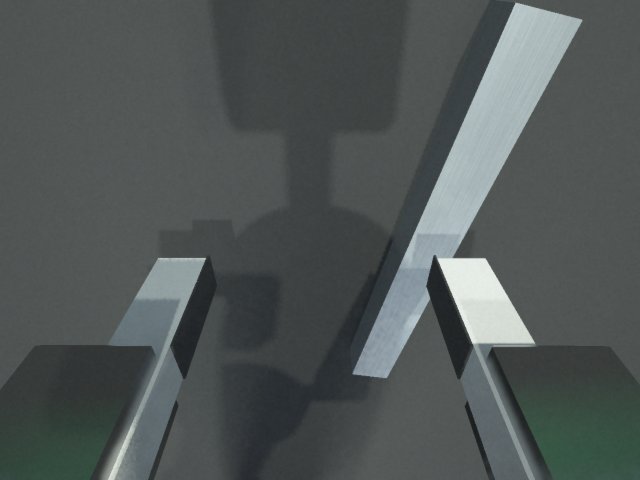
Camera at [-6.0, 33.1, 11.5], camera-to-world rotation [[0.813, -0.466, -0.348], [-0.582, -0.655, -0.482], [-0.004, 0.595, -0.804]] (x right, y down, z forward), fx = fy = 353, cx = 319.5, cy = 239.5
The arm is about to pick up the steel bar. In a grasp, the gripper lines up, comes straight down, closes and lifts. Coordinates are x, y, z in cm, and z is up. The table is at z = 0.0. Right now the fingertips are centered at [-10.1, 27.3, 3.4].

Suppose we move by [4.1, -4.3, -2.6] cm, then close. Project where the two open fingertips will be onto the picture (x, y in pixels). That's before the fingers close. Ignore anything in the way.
[386, 249] and [559, 249]

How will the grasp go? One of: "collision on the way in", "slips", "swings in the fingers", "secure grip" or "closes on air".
secure grip

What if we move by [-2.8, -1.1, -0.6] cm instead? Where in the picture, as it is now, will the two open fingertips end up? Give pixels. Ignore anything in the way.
[186, 310] and [368, 310]
